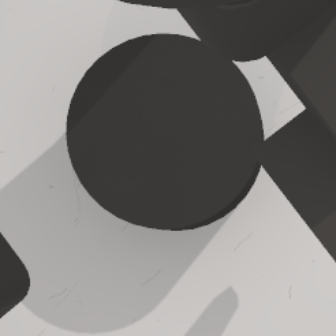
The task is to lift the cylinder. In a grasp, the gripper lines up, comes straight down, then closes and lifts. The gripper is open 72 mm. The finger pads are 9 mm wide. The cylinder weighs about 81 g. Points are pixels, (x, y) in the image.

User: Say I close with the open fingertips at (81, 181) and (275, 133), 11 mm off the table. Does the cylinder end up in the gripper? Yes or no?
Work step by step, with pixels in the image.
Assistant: Way in: clear.
The fingers overlap it by 15 mm from their tips.
Width at the pads: 65 mm
Once gripped, the pads press on it about 5° from head-on.
Weight: about 81 g
Center of mass: (170, 136), 8 mm horizontally from the middle of where it's gripped
The pads can hold that.
Answer: Yes
